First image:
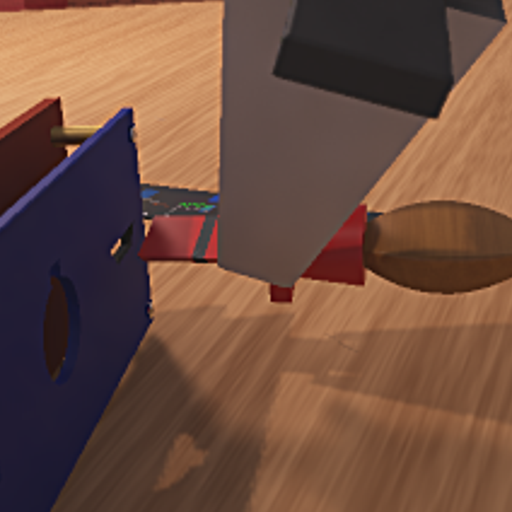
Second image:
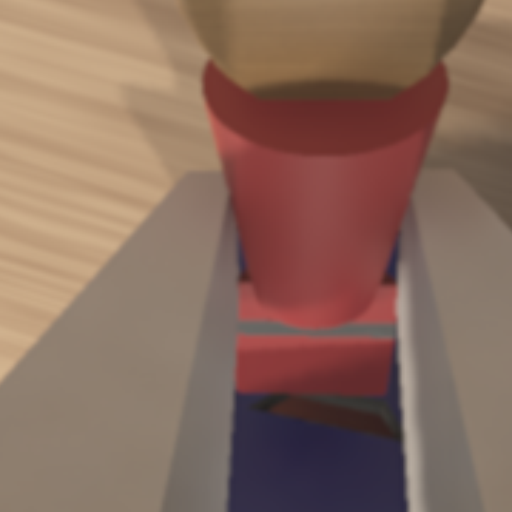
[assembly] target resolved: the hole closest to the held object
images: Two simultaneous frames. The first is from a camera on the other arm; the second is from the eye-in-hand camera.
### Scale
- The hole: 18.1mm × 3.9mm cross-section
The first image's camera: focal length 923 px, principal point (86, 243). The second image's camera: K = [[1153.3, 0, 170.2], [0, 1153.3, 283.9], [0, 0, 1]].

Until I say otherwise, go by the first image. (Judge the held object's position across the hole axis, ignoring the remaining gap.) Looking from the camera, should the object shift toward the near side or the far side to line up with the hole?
Near side
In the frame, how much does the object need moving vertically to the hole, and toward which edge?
0.9 mm, toward the bottom edge
